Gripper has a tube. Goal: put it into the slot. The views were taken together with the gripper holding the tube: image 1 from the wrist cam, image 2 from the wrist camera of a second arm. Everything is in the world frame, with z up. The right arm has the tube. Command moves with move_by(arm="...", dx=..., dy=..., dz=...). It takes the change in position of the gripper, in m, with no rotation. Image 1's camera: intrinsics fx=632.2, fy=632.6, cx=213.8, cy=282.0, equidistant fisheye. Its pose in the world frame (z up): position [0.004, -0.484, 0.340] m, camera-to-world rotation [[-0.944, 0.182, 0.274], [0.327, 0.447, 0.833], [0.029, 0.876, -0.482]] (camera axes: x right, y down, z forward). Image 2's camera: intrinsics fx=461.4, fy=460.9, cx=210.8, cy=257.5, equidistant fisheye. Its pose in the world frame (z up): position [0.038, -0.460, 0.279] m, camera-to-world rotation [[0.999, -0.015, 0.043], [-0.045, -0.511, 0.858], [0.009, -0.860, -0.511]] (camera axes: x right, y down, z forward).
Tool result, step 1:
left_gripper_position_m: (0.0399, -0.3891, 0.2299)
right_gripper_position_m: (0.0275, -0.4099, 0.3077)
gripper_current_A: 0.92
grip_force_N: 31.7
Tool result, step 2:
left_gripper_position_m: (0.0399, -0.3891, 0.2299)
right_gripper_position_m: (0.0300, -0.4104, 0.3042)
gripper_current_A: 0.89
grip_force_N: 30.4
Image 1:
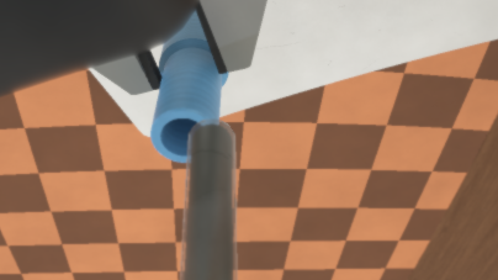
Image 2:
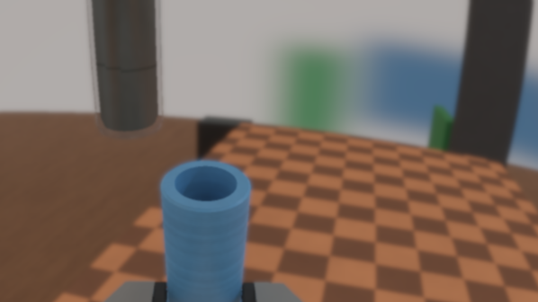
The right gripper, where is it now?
(0.0300, -0.4104, 0.3042)
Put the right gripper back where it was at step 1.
move_by(arm="right", dx=-0.0025, dy=0.0005, dz=0.0035)
